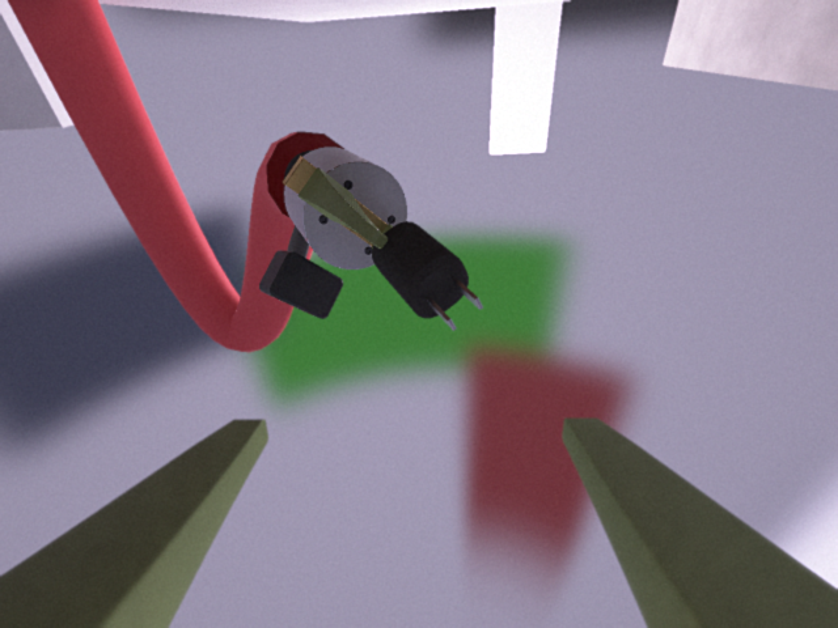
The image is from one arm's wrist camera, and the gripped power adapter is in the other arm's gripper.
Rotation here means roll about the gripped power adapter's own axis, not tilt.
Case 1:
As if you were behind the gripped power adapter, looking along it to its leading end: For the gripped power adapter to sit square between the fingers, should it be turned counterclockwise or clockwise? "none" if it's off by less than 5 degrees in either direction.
Clockwise
